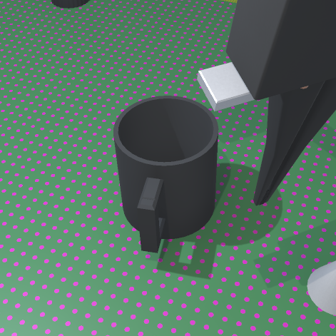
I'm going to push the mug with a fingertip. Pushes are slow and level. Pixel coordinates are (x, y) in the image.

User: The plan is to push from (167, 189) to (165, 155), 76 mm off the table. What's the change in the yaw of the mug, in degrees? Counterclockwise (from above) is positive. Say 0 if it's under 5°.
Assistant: 0
